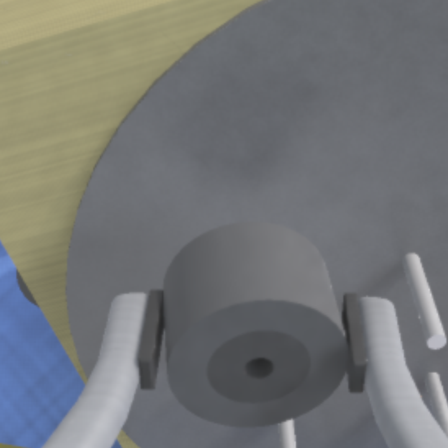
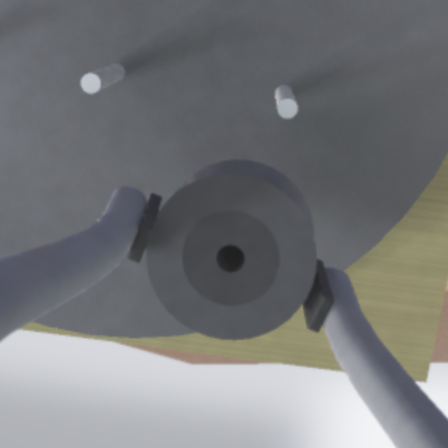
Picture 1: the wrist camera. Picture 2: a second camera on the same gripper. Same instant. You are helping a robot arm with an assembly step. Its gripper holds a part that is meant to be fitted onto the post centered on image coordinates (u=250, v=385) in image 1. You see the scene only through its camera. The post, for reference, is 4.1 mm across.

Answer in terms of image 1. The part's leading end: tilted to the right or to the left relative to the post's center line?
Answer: Left

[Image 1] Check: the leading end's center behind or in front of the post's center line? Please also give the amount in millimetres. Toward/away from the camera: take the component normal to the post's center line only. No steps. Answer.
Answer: 28.3 mm in front

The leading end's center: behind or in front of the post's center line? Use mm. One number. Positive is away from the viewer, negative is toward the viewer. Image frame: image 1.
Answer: -28.3

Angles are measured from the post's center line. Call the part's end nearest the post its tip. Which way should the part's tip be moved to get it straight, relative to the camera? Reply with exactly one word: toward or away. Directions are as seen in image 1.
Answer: away

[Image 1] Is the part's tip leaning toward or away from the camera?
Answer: It's leaning toward the camera.
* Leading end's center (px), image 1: x=245, y=286
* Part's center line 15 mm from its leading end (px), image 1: x=254, y=340
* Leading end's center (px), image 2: x=239, y=233
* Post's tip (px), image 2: x=287, y=108
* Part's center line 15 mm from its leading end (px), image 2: x=233, y=249
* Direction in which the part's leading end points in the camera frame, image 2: [0.08, -0.18, 0.98]
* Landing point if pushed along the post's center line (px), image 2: x=239, y=231
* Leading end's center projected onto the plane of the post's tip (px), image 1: x=245, y=282

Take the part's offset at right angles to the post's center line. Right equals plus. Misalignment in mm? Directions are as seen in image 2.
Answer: -9.9 mm

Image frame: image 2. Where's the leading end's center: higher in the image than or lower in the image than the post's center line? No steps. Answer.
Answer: Lower

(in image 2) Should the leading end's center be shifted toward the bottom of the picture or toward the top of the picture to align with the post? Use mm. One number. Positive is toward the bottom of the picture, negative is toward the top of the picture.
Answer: -26.5
